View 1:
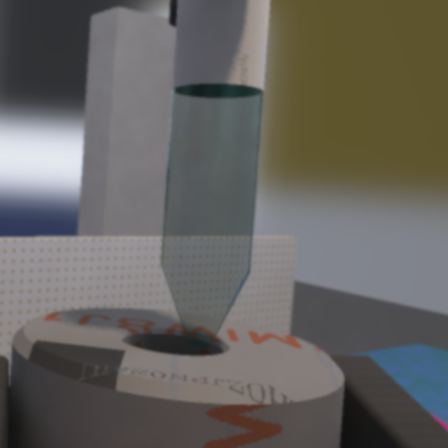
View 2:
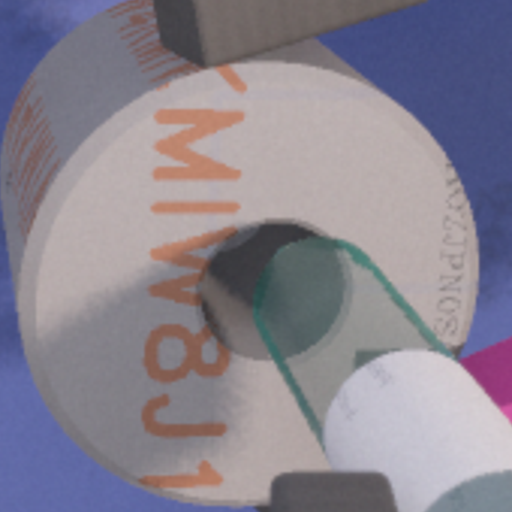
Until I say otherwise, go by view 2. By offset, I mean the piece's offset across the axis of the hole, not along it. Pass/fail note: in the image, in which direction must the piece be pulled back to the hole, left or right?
Left
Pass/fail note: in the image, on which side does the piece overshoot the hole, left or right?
Right
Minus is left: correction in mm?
-1.9 mm
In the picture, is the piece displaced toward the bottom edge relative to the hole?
No
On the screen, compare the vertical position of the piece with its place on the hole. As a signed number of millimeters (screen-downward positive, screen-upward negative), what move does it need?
+5.0 mm
